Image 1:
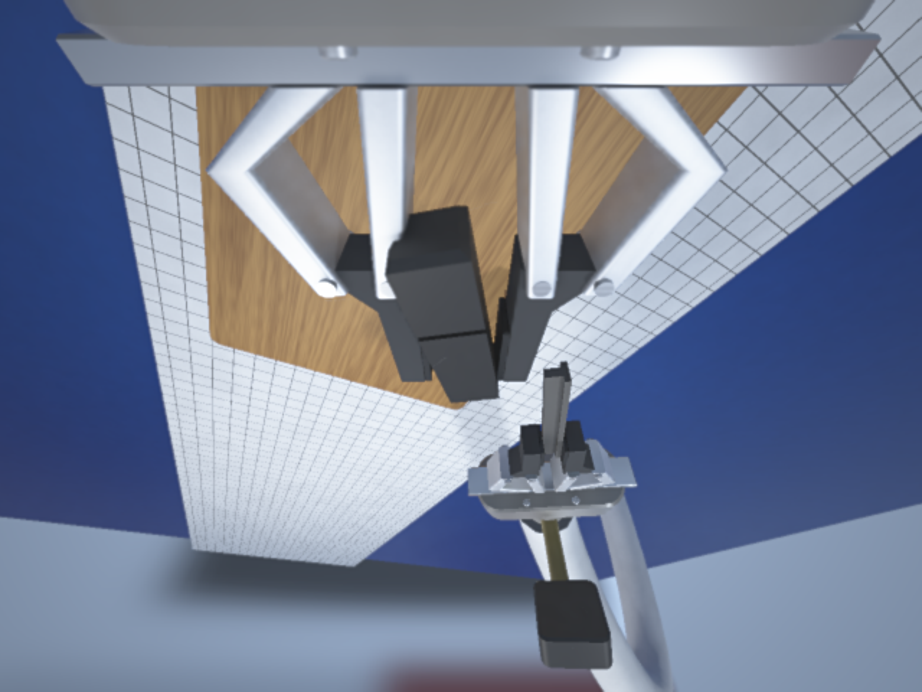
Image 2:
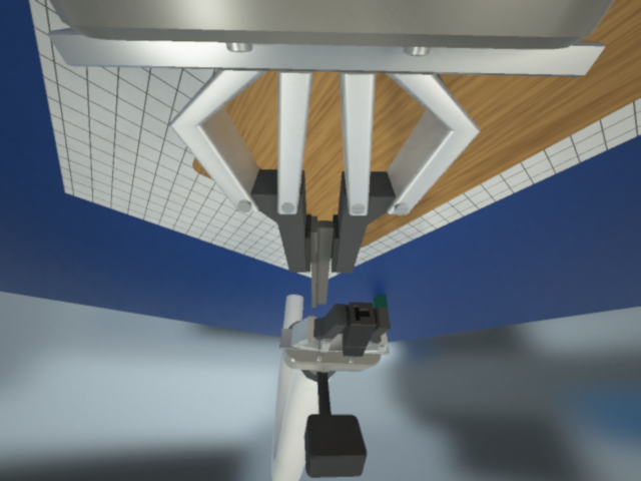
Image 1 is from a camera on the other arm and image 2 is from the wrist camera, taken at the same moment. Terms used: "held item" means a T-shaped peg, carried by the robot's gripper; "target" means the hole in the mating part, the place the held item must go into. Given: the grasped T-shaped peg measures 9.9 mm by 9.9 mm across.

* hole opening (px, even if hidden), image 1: (474, 379)
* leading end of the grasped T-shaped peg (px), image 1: (556, 372)
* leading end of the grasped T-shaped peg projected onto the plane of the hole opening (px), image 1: (558, 360)
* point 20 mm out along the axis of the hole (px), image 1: (480, 400)
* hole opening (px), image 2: (362, 313)
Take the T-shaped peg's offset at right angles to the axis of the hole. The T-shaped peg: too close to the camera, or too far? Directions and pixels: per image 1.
Too far
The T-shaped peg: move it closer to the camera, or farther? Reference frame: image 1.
Closer
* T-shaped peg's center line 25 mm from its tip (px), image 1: (554, 402)
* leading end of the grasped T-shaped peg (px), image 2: (319, 301)
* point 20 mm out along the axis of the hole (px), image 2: (366, 299)
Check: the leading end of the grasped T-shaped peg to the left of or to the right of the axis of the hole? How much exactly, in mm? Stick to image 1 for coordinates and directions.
32 mm right
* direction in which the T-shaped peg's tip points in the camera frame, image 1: [-0.17, -0.62, -0.77]
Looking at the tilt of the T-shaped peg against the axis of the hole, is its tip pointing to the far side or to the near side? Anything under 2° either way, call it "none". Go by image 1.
far side
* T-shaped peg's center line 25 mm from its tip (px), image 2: (319, 284)
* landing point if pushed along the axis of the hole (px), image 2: (318, 307)
